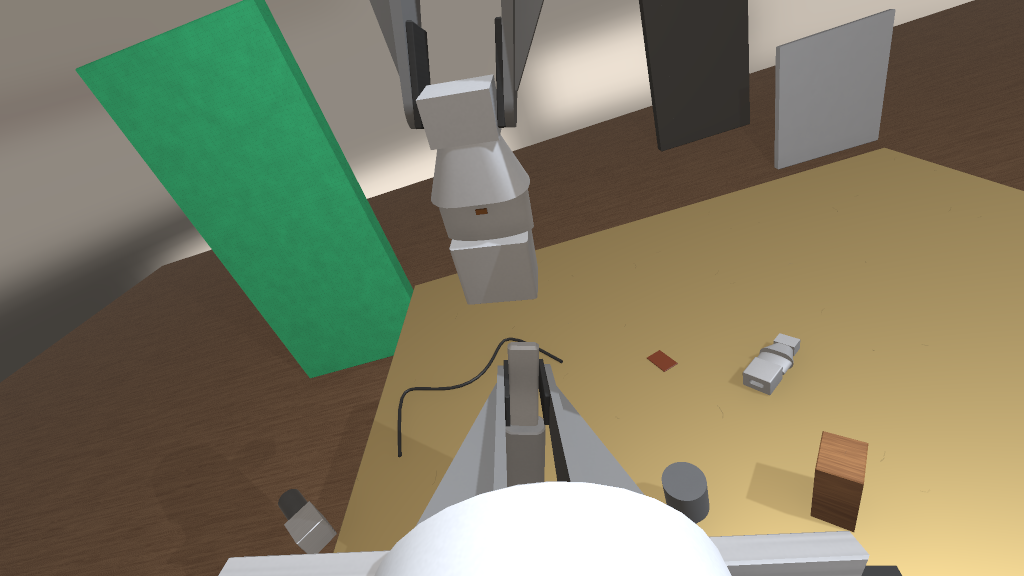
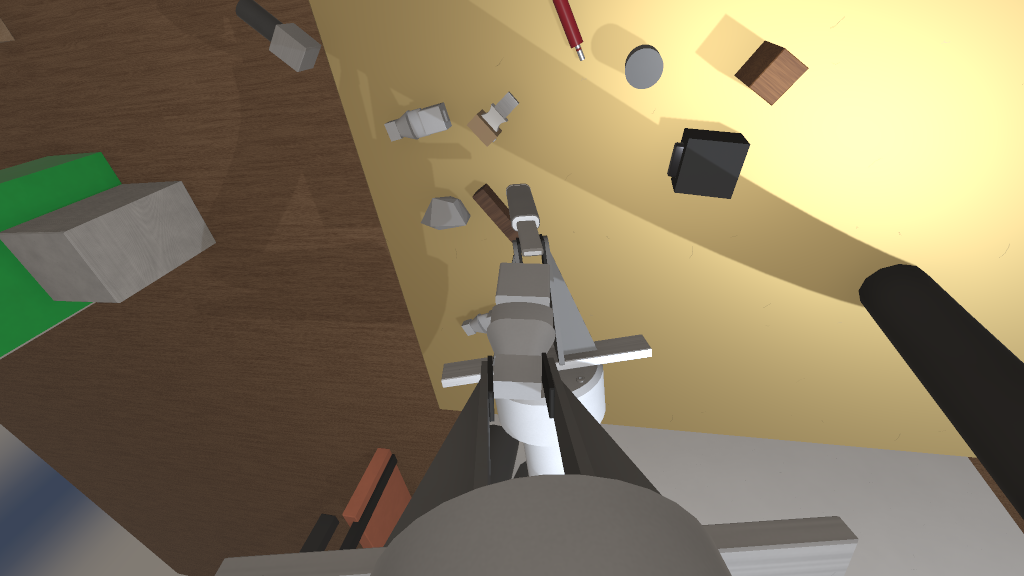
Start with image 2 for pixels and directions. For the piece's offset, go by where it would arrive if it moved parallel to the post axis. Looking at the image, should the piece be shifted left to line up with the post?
No

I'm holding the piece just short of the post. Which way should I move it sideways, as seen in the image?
Right.

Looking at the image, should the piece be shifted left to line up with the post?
No

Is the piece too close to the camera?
Yes.

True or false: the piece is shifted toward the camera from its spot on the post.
True

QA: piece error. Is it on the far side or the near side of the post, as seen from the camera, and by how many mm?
Near side, 1.2 mm

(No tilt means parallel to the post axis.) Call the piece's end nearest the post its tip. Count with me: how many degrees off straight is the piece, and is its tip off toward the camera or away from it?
10 degrees, toward the camera.

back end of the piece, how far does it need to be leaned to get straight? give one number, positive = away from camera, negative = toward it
-10°

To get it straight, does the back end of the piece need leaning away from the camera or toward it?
Toward the camera

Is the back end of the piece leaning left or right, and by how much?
Left, 10°

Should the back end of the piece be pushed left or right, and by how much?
Right, 10°
